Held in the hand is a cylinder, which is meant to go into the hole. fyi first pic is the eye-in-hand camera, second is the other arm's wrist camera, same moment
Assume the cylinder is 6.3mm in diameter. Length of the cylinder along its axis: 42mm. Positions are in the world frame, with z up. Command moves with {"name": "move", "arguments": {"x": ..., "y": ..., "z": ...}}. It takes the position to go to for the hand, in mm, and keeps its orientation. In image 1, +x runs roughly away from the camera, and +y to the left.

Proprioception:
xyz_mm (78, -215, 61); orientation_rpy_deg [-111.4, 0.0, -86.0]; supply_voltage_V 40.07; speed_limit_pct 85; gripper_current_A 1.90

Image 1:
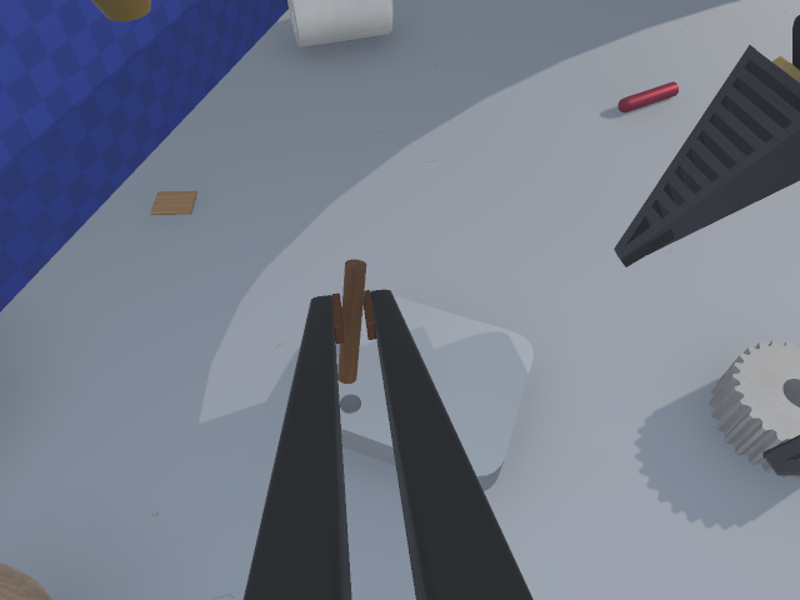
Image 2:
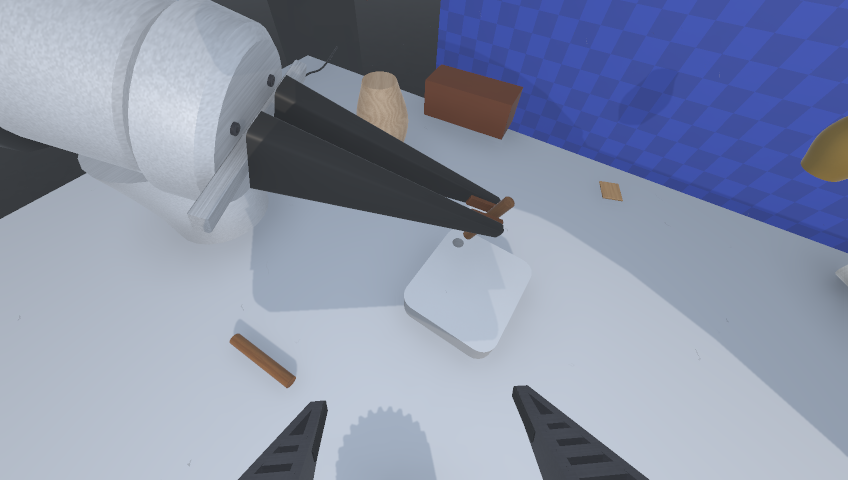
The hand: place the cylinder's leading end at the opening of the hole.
{"name": "move", "arguments": {"x": 73, "y": -215, "z": 52}}

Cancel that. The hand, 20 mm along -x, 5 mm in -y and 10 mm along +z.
{"name": "move", "arguments": {"x": 58, "y": -220, "z": 71}}
